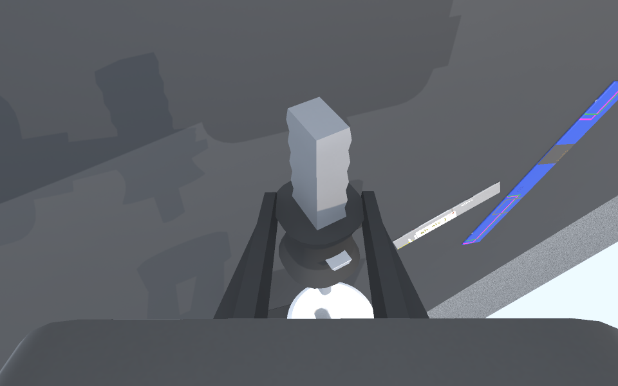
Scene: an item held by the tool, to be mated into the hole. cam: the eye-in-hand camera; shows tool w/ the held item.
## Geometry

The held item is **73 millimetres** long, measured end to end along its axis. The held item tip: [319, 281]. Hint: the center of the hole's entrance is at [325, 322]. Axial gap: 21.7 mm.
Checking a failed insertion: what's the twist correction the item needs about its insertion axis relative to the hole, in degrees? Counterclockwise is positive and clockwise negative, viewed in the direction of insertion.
-8.4°
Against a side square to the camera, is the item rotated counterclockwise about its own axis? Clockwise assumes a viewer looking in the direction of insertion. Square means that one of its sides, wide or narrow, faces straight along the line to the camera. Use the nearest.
yes
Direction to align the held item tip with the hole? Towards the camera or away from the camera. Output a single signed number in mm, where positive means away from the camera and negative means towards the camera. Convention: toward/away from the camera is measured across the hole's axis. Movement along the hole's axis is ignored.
-5
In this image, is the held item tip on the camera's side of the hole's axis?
no
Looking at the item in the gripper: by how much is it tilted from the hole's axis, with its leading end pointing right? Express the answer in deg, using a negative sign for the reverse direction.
-0.2
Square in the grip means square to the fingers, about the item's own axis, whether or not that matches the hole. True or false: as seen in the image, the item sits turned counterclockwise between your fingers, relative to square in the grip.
True
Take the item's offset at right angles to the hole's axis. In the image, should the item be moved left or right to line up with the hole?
Right
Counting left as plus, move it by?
-2 mm
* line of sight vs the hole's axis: 24.7 degrees
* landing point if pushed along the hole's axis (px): [319, 309]
